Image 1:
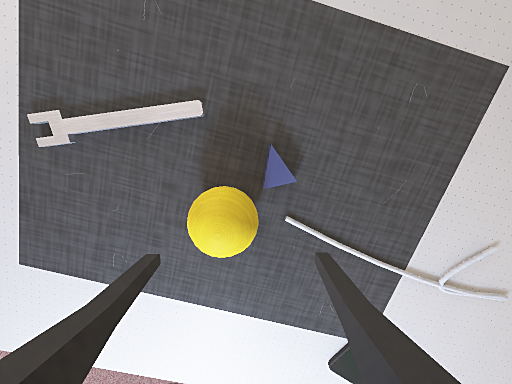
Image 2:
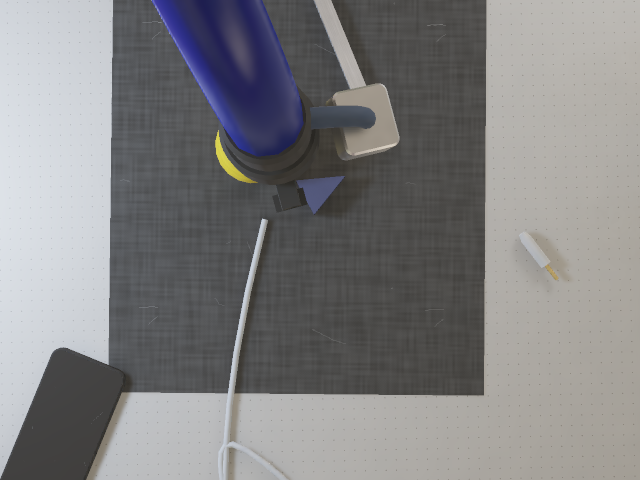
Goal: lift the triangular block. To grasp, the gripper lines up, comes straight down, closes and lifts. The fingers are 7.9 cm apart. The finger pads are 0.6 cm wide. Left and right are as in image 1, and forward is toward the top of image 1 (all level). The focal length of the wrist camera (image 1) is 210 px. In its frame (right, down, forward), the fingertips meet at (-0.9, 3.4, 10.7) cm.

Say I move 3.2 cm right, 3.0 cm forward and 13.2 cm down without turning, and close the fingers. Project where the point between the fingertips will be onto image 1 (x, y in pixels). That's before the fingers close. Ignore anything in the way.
(277, 166)

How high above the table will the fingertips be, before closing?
0.6 cm

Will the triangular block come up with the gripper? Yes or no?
Yes

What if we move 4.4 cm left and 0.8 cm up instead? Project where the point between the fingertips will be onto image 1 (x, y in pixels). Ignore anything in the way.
(143, 267)

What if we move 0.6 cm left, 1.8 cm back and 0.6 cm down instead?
(227, 281)

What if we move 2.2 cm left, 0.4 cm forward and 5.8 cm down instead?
(215, 211)

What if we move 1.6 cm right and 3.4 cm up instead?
(273, 310)

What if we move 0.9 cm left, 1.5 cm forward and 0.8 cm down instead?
(222, 224)

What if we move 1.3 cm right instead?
(262, 257)

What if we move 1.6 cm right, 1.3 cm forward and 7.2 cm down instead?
(263, 195)

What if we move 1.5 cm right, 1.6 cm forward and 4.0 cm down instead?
(263, 203)
